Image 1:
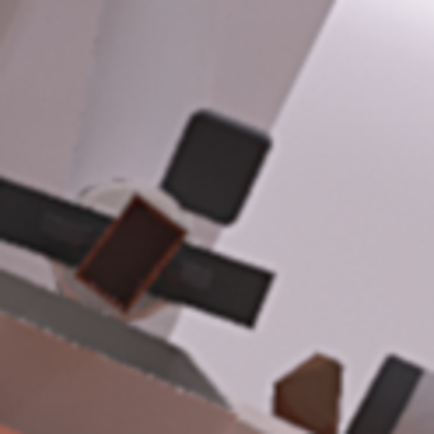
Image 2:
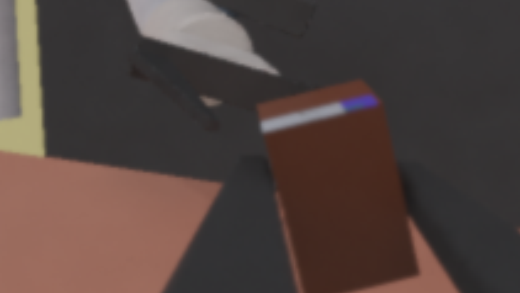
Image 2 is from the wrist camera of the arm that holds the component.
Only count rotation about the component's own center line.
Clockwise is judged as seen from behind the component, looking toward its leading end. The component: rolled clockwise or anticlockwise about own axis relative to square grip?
Anticlockwise
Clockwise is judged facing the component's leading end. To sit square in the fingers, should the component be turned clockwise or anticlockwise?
Anticlockwise
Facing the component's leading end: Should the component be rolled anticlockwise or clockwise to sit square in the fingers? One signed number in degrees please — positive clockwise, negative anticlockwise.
-17
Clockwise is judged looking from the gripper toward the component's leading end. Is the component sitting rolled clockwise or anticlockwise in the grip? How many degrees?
17° anticlockwise
